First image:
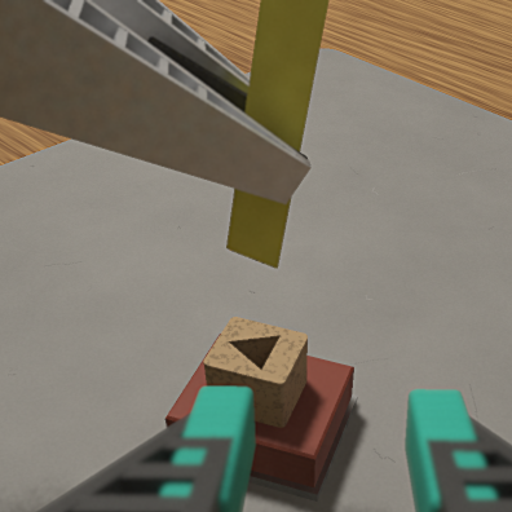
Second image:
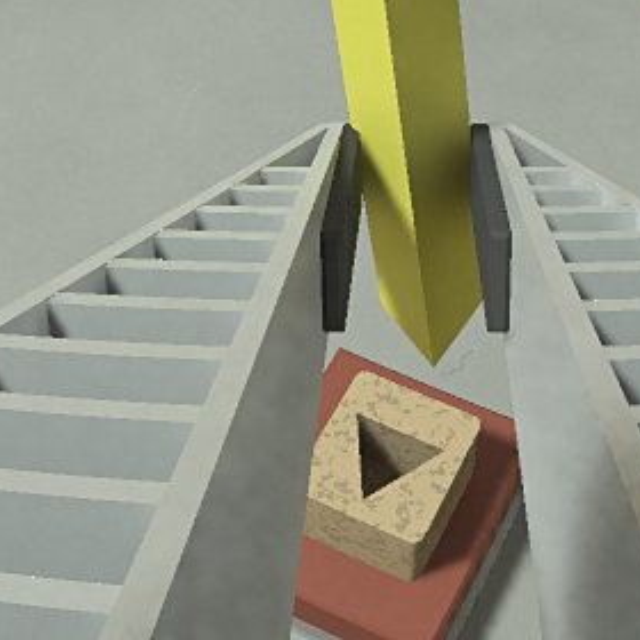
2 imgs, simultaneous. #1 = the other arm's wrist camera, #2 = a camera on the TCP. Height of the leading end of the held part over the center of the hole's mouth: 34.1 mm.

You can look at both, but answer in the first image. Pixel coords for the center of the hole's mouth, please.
[256, 348]
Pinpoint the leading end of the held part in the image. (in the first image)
[258, 254]
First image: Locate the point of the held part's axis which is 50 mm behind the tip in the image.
[299, 14]
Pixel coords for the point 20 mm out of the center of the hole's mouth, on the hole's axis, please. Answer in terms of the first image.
[253, 289]
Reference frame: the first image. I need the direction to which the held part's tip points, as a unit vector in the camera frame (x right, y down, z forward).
[-0.23, 0.77, 0.59]
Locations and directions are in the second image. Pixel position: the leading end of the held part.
[433, 325]
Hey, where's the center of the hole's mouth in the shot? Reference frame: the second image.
[388, 454]
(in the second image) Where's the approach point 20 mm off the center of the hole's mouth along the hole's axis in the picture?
[389, 389]
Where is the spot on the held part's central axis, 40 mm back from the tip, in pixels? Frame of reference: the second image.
[398, 51]
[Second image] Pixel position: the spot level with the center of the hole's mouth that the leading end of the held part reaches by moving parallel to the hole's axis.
[424, 446]
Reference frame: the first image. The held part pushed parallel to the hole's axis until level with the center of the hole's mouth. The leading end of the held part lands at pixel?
[263, 362]
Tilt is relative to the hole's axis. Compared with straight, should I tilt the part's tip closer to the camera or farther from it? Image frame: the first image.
Farther from the camera.
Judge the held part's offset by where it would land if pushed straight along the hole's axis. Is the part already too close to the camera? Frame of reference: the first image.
Yes
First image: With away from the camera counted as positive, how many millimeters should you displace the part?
5.3 mm
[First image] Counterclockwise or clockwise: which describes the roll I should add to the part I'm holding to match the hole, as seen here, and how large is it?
Clockwise, 25°.
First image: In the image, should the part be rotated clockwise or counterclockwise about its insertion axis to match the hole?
clockwise
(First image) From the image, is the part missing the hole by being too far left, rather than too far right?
No
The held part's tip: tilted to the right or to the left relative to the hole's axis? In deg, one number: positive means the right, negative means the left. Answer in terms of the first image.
-11
